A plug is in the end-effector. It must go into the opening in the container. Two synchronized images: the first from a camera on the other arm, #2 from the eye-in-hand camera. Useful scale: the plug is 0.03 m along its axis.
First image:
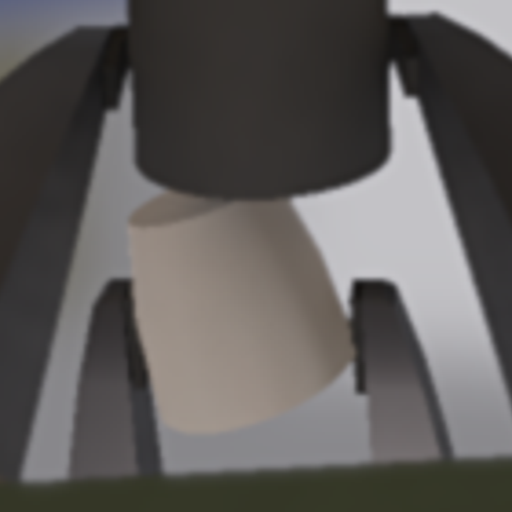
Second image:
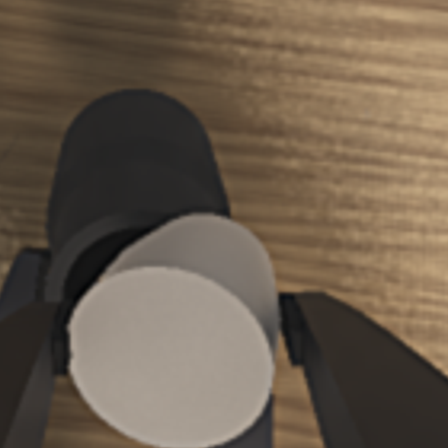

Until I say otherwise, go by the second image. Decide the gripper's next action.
Tilt the plug's back end 16.9° to the right and 2.4° nearer to the camera, pivoting on its leading end. Shift the plug 12.9 mm to the left and 8.8 mm further from the camera. Then push it straight in.
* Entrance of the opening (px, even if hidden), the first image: (263, 150)
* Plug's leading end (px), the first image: (201, 194)
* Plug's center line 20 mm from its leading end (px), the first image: (239, 314)
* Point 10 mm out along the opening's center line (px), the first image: (266, 215)
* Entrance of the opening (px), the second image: (142, 301)
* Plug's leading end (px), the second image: (208, 274)
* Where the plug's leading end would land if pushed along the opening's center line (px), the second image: (203, 252)
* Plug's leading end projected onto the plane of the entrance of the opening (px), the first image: (198, 127)
